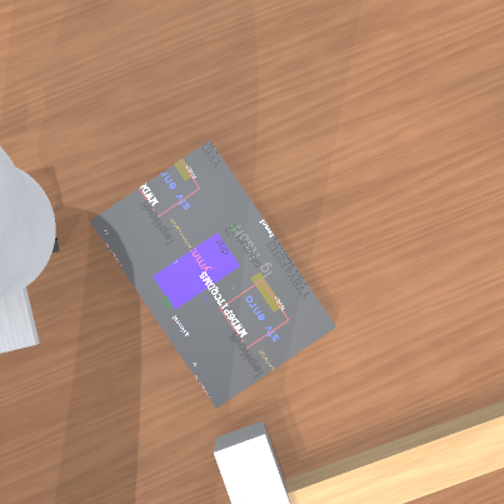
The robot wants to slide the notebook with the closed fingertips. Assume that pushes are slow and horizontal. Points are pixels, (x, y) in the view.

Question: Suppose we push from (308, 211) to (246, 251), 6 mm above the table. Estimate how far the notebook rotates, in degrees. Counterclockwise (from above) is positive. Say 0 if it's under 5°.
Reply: 0

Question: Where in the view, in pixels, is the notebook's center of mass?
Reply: (213, 273)

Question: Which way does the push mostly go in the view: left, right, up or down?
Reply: left
